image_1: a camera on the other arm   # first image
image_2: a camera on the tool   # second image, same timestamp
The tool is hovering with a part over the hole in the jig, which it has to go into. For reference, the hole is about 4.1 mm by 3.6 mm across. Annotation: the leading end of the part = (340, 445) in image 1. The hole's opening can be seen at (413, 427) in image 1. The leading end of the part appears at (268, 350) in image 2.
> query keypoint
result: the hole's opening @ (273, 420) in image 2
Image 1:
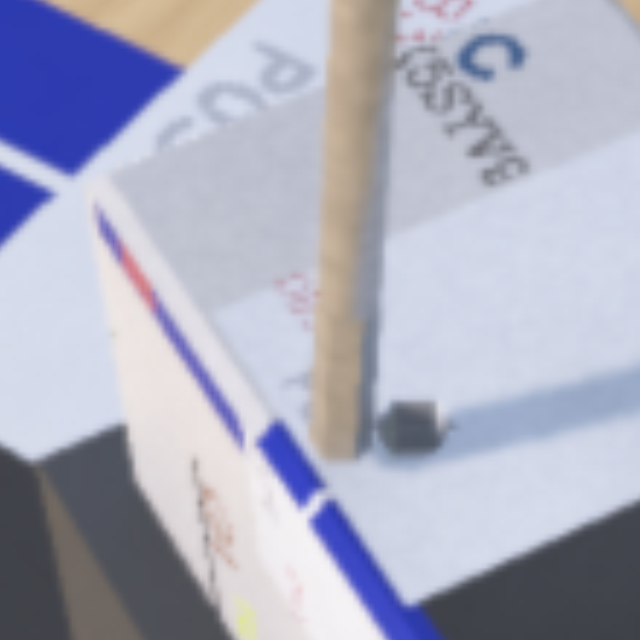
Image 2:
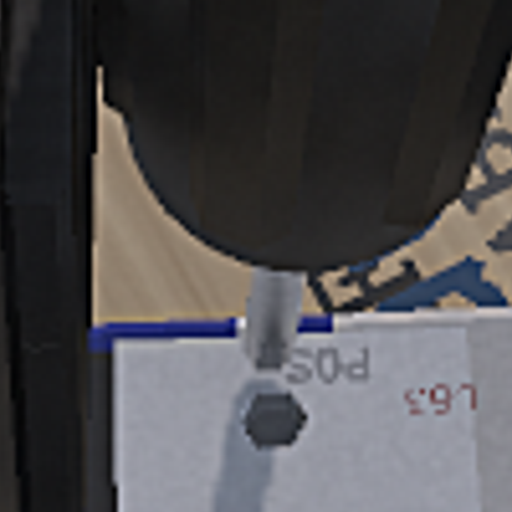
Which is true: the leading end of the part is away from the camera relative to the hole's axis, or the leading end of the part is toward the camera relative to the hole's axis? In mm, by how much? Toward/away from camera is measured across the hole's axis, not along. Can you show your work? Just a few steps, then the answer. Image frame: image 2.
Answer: Image 2: lower end at (268, 350), hole at (273, 420)
Image 1: lower end at (340, 445), hole at (413, 427)
Let g be the gap along the axis, d the offset away from image 2's camera, and s the offset to the right in image 2
s ≈ -0.1 mm
In image 2 it looks 4.4 mm out along the axis: 0.31 g + 0.95 d = 4.4
In image 1 it looks -0.6 mm out along the axis: 0.65 g - 0.31 d + 0.7 s = -0.6
Solving: g = 1.2 mm, d = 4.2 mm
=> 4.2 mm away
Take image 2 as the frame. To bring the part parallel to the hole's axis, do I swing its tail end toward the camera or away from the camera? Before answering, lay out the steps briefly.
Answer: If it were straight, the part would be seen about 19° from end-on
It's seen about 11° from end-on
Its tail end leans 19 - 11 = 8° toward the camera, so its lower end points away from the camera
=> away
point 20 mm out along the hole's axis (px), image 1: (389, 156)
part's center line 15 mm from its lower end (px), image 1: (352, 223)
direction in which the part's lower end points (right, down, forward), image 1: [-0.06, 0.77, 0.63]
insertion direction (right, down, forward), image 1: [0.05, 0.71, 0.71]
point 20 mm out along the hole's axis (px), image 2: (268, 310)
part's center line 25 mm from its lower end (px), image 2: (279, 262)
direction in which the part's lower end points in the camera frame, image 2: [0.01, 0.34, 0.94]
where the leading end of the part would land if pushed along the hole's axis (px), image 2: (268, 356)
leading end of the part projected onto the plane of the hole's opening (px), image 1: (342, 461)
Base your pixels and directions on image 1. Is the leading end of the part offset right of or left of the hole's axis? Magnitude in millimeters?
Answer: 3.8 mm left
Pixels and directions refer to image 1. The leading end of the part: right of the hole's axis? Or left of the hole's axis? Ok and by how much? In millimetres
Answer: 3.8 mm left
